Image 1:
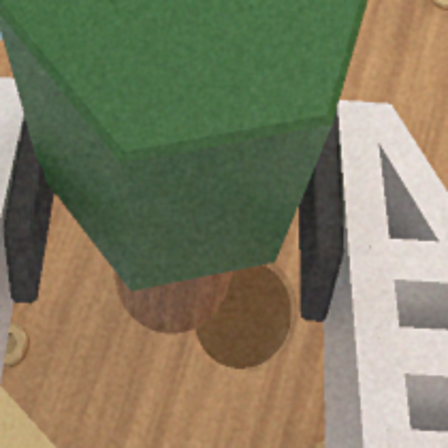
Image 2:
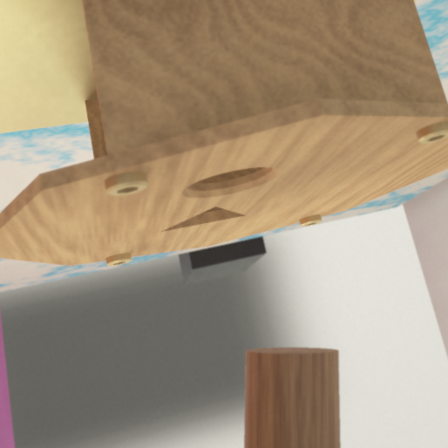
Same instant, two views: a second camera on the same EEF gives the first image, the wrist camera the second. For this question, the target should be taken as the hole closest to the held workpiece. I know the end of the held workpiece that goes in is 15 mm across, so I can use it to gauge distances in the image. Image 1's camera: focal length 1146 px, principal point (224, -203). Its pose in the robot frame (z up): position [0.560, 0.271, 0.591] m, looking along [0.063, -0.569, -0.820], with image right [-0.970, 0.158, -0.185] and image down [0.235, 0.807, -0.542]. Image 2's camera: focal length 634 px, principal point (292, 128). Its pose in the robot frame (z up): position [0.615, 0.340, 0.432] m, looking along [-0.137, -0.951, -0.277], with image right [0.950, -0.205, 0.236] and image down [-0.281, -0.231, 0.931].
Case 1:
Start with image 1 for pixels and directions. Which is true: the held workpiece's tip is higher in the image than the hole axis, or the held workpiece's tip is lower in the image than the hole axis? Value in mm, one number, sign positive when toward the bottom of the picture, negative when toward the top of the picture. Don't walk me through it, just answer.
0
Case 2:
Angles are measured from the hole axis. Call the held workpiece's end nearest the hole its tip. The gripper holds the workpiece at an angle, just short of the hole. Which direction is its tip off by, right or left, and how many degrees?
Left, 14 degrees
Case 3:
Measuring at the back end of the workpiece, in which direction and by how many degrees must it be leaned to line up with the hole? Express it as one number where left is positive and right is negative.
+14°
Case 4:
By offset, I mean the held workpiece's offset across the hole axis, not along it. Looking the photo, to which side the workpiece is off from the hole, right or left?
Left
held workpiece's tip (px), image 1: (172, 270)
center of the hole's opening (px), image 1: (240, 311)
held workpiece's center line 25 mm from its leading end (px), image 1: (175, 223)
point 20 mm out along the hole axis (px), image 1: (214, 285)
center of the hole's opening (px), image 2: (231, 183)
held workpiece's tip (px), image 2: (292, 350)
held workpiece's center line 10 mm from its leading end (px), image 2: (292, 417)
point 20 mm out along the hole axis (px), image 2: (256, 298)
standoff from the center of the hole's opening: 29 mm
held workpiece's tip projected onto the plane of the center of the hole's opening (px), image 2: (252, 178)
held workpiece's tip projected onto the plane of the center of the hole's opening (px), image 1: (215, 310)
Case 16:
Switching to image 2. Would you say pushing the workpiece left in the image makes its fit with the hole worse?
No
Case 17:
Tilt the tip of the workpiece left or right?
Left
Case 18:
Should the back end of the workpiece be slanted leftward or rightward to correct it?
It should be slanted rightward.
